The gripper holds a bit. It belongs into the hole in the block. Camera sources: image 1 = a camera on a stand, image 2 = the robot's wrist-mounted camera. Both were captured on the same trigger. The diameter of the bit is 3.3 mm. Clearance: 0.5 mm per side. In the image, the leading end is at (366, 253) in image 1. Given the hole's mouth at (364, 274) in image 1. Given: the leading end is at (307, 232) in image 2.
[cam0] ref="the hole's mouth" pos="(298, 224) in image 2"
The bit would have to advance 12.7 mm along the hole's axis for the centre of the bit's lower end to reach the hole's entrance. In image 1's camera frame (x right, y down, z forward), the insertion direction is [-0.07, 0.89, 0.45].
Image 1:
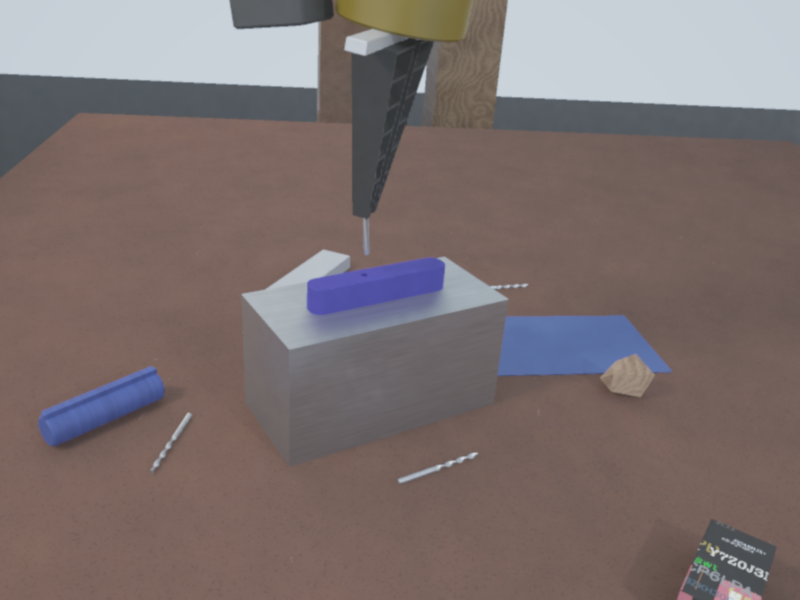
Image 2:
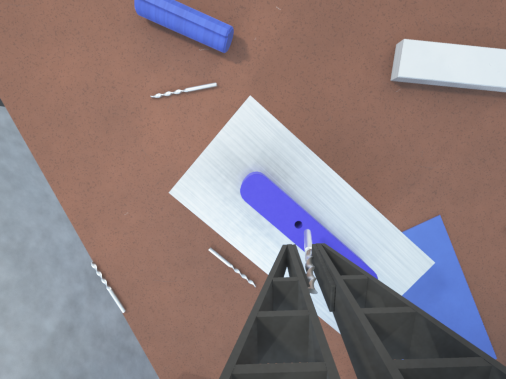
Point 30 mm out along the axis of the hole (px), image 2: (311, 244)

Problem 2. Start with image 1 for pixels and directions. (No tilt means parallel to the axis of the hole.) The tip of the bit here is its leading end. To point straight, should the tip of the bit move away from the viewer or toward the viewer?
toward

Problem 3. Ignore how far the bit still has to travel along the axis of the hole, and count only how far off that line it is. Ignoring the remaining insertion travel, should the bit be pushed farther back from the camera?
No.

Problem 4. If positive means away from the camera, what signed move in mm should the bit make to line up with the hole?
-1.9 mm

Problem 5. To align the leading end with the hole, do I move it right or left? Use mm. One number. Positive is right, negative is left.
-0.7

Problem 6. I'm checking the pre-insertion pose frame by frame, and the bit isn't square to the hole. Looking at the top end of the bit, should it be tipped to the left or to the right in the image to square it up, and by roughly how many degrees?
To the right, about 3°

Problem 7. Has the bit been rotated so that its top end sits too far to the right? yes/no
no
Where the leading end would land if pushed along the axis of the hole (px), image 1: (365, 273)
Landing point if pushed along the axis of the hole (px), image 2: (302, 224)
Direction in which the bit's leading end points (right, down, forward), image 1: [-0.01, 0.80, 0.59]
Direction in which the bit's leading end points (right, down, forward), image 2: [0.17, -0.15, 0.97]
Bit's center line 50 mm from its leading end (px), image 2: (311, 283)
